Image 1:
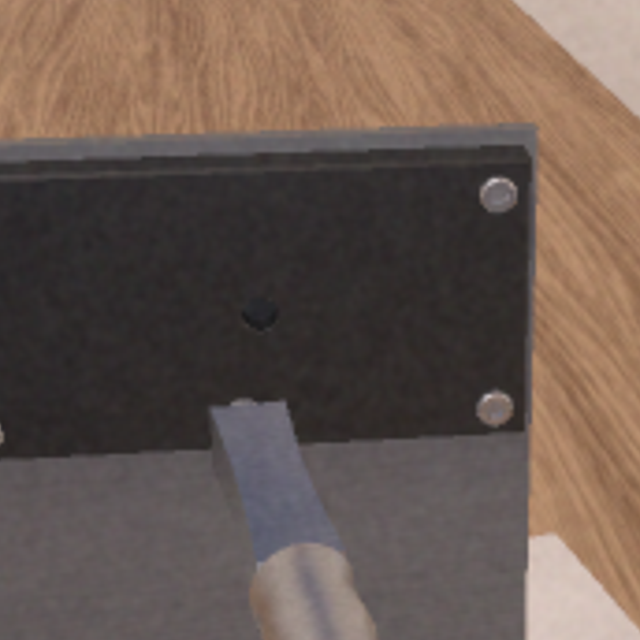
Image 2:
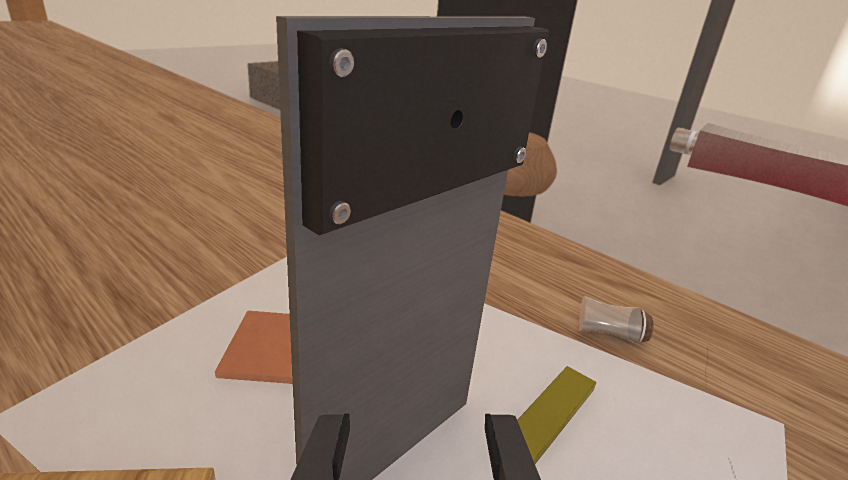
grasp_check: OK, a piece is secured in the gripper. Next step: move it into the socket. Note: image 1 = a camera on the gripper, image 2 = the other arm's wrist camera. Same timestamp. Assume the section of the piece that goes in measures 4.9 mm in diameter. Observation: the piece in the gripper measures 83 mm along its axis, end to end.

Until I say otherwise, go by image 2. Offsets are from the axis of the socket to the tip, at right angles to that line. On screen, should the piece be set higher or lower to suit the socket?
lower
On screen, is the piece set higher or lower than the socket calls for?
higher
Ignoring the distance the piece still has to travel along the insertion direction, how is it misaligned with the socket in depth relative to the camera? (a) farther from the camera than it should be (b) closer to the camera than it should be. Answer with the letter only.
b
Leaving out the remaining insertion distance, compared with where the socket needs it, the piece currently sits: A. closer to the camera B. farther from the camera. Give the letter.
A
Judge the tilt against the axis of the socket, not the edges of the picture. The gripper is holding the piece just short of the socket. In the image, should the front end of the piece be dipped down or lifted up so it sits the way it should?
up
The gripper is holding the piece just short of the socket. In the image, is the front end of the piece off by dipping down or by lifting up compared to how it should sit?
down
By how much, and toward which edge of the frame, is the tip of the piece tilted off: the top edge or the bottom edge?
2.0° toward the bottom edge
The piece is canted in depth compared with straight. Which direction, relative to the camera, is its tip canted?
Toward the camera
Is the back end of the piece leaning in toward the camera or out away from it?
away
